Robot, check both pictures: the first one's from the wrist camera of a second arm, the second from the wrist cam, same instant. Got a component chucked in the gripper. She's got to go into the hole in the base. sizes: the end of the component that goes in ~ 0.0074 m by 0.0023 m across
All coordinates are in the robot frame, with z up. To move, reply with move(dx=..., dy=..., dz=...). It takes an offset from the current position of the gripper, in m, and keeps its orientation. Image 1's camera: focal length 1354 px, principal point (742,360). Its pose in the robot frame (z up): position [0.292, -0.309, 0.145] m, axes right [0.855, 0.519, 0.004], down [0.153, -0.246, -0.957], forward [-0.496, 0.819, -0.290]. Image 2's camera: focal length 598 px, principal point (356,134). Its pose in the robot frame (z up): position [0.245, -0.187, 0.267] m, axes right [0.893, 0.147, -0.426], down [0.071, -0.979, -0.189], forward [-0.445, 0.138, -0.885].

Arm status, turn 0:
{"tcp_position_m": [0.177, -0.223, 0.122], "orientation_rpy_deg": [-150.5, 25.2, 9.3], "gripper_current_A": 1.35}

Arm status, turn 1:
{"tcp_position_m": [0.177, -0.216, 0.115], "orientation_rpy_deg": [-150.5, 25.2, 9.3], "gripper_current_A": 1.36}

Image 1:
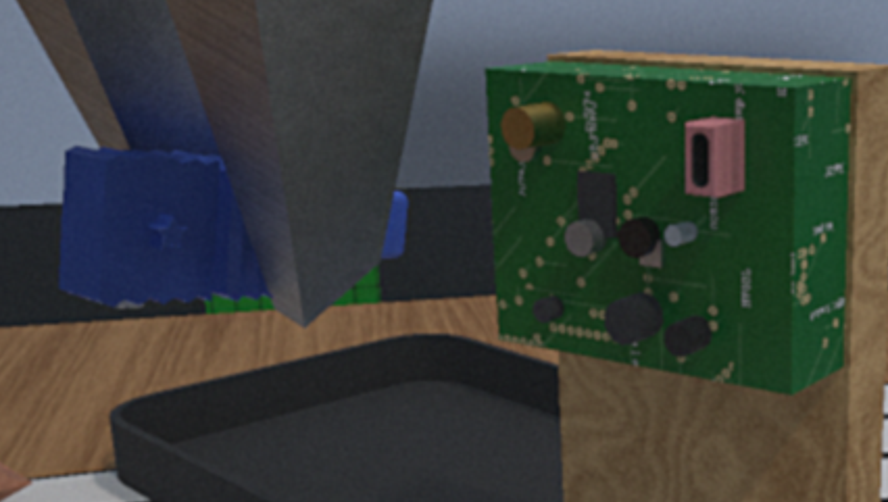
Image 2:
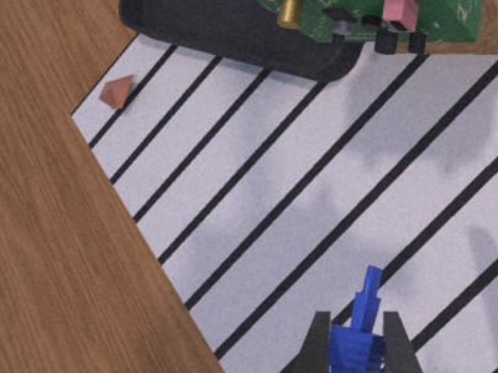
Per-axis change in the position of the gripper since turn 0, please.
[0.000, 0.007, -0.007]
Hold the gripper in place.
move(dx=0.000, dy=0.000, dz=0.000)
